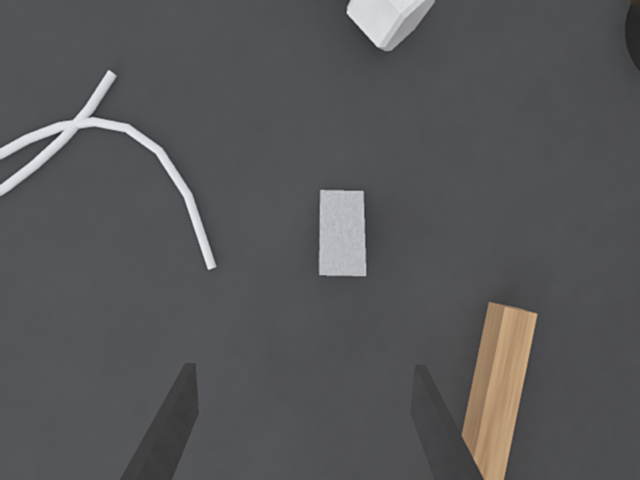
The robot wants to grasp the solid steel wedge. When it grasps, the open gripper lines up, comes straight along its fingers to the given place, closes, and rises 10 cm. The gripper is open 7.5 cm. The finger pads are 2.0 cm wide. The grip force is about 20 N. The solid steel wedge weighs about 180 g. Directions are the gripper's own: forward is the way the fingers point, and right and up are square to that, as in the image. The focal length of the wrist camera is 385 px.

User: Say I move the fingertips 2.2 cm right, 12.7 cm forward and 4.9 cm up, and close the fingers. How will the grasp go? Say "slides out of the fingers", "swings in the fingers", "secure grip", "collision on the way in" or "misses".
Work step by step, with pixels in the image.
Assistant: Open fingertips: (285, 196) and (401, 198)
Their height above the table: 2.4 cm
Way in: clear.
Between the pads: nothing. They close 1.4 cm short of it.
Answer: misses

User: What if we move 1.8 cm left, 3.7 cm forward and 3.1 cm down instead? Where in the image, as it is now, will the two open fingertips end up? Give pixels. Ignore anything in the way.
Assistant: (185, 395) and (347, 396)

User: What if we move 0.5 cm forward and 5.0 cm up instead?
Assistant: (193, 245) and (420, 248)

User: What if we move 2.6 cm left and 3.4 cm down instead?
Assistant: (131, 467) and (334, 466)

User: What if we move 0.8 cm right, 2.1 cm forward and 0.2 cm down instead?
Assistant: (232, 358) and (416, 359)
